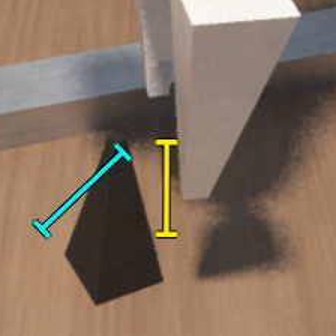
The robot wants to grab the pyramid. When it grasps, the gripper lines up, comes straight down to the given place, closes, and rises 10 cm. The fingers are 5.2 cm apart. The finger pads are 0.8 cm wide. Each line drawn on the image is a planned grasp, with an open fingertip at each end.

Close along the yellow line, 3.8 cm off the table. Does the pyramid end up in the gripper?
No
